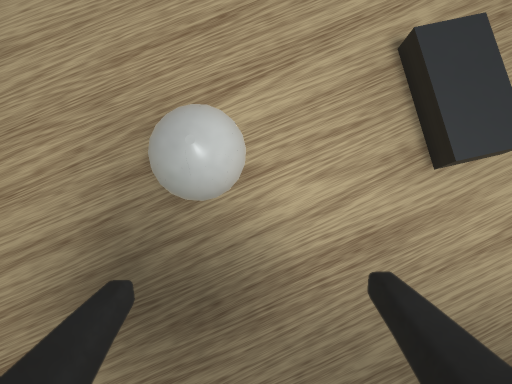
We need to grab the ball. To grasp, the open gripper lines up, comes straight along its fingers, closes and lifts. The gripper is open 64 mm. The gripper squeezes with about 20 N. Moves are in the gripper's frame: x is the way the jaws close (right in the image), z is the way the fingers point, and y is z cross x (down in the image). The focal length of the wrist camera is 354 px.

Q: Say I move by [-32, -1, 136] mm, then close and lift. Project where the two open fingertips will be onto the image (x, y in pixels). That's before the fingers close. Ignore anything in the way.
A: [148, 171] and [248, 168]

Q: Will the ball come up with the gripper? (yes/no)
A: yes
